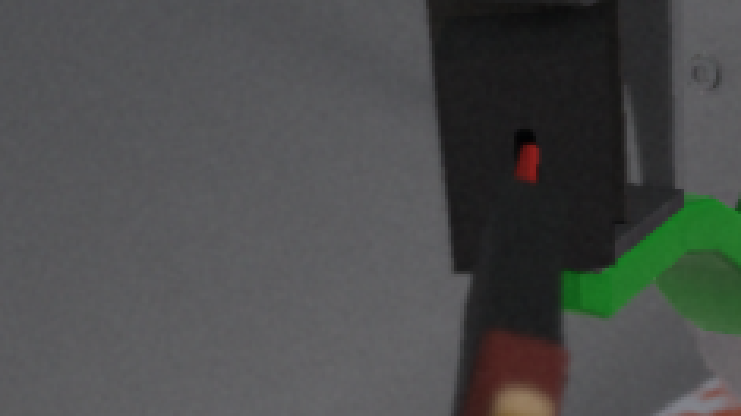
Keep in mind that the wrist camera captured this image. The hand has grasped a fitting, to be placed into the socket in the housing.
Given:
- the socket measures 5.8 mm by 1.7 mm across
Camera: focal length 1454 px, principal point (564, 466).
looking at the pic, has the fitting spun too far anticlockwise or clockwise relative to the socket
clockwise
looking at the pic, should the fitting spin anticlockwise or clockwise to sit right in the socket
anticlockwise
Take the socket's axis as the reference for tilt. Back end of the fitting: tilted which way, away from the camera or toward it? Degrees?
Away from the camera, 2°
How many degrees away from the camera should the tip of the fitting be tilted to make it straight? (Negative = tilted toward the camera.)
2°
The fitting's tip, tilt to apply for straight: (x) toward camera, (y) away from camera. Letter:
y
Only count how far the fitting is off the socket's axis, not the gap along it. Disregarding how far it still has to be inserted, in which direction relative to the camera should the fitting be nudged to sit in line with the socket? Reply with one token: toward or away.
away
